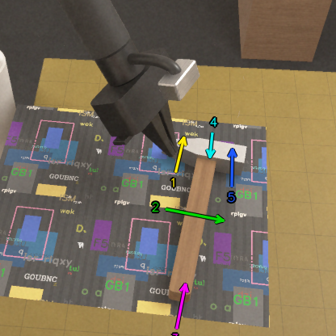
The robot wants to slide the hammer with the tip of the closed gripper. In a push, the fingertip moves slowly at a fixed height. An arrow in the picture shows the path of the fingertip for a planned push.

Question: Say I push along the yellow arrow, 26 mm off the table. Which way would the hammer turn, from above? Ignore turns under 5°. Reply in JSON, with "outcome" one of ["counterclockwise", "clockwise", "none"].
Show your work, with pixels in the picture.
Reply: The push goes from (175, 171) to (183, 137).
In the picture, it goes mostly up.
The center of mass is at (208, 162). Projected to the push's height, it's at (209, 157).
The push's line passes left of the center of mass.
Pushing up, left of the center of mass, turns it clockwise.
Answer: {"outcome": "clockwise"}
